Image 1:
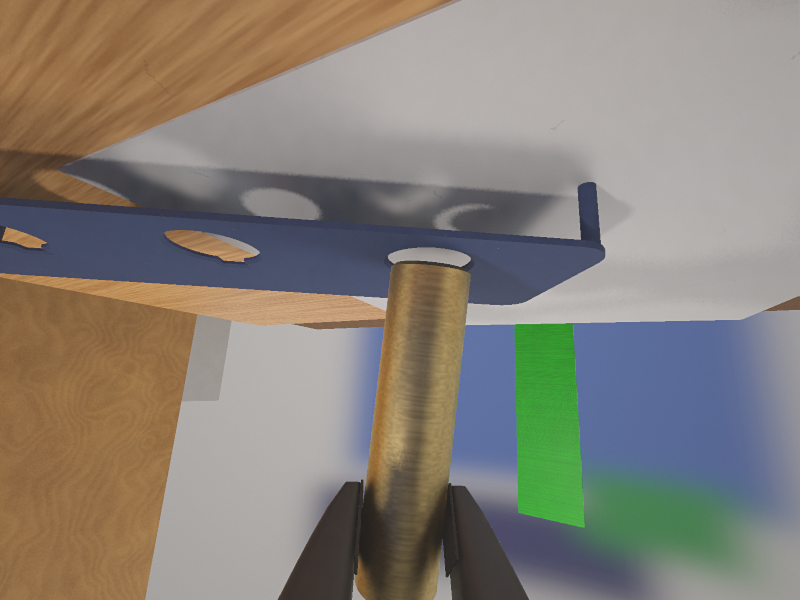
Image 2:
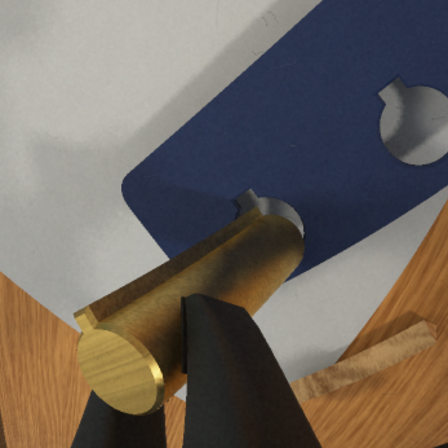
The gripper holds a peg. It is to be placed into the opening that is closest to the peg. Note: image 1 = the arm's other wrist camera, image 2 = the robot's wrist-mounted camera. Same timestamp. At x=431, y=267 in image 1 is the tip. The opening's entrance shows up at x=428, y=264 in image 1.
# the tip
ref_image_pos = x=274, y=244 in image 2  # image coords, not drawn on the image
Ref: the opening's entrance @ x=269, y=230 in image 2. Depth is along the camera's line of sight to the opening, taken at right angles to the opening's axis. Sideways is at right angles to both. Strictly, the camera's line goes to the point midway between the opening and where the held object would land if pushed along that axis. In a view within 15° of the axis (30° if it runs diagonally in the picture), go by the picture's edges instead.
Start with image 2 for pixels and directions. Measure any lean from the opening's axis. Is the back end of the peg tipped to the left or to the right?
left
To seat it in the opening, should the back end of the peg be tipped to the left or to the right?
right
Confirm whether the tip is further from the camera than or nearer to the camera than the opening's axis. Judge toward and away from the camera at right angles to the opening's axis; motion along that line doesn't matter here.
Further
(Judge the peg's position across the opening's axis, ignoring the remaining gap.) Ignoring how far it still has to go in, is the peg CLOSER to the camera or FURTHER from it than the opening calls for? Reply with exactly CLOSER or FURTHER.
FURTHER
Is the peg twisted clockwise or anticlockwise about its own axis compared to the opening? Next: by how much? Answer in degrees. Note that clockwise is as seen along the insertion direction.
0.0 degrees
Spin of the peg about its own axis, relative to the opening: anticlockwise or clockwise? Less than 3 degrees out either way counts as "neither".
neither
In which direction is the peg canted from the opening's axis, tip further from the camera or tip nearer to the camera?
Further
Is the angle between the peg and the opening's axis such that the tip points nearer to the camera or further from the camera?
Further
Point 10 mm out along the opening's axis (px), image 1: x=427, y=293
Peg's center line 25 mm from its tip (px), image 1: x=422, y=348
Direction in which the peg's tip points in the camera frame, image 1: [0.12, -0.99, 0.05]
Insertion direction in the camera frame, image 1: [0.05, -0.97, 0.22]
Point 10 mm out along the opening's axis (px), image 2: x=260, y=242
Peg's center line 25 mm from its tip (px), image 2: x=248, y=267
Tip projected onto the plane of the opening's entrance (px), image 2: x=276, y=240
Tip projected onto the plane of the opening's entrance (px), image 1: x=431, y=258
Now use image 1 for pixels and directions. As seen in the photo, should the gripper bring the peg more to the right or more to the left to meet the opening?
It should bring it more to the left.
